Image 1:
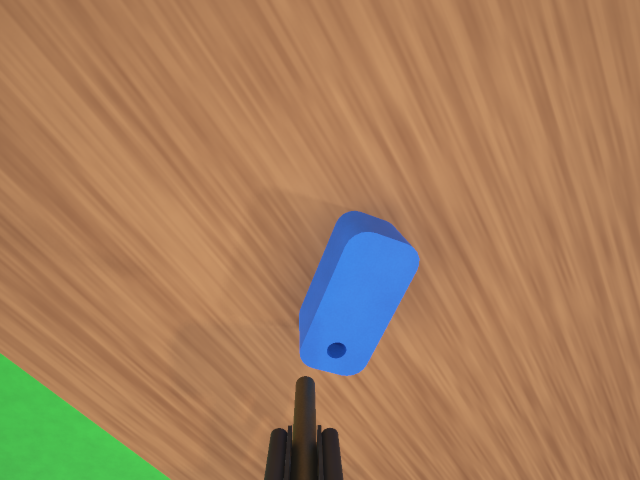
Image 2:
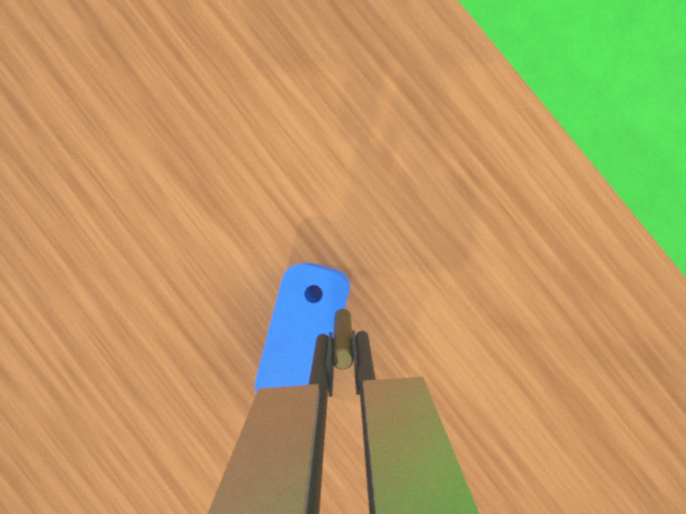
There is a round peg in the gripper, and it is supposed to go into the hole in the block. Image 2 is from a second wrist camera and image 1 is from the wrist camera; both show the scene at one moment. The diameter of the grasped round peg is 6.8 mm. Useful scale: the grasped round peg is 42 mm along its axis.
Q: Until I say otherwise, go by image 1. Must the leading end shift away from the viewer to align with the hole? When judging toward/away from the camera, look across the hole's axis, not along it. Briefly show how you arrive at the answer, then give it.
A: Leading end at [305, 383], hole at [336, 350]
Gap along the axis ≈ 25.4 mm
Pushed straight in, it lands at [303, 337]
Its miss has a component of 17.1 px toward the viewer
Scale that way ≈ 1.88 px/mm
Offset = 17.1 / 1.88 = 9.1 mm
Answer: yes
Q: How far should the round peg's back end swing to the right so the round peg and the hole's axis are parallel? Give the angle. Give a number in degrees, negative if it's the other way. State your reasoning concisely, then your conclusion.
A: Leading end at [305, 383]
30 mm back along its center line: [304, 457]
If it were straight, that would be at [308, 472]
The difference has a component of 2.4 px to the left
At about 3.84 px/mm, that's 2.4 / 3.84 = 0.6 mm
Its back end leans asin(0.6 / 30) = 1° that way, so its leading end points to the right
Answer: 1
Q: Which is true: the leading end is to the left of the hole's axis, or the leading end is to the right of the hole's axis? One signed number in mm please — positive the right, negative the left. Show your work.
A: Leading end at [305, 383], hole at [336, 350]
Gap along the axis ≈ 25.4 mm
Pushed straight in, it lands at [303, 337]
Its miss has a component of 31.3 px to the left
Scale that way ≈ 2.31 px/mm
Offset = 31.3 / 2.31 = 13.5 mm
Answer: -13.5
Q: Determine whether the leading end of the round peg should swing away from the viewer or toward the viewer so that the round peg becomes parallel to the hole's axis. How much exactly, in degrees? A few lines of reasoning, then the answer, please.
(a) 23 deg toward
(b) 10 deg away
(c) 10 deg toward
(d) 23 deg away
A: Leading end at [305, 383]
30 mm back along its center line: [304, 457]
If it were straight, that would be at [308, 472]
The difference has a component of 13.6 px toward the viewer
At about 2.58 px/mm, that's 13.6 / 2.58 = 5.3 mm
Its back end leans asin(5.3 / 30) = 10° that way, so its leading end points away from the viewer
Answer: c
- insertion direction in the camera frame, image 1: [-0.07, -0.36, 0.93]
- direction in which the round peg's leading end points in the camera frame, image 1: [-0.03, -0.19, 0.98]
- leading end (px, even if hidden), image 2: [342, 316]
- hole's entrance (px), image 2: [313, 294]
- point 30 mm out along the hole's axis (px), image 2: [304, 301]
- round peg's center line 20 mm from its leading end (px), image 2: [342, 333]
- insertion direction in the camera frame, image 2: [0.06, -0.01, 1.00]
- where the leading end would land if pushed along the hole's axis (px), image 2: [345, 307]
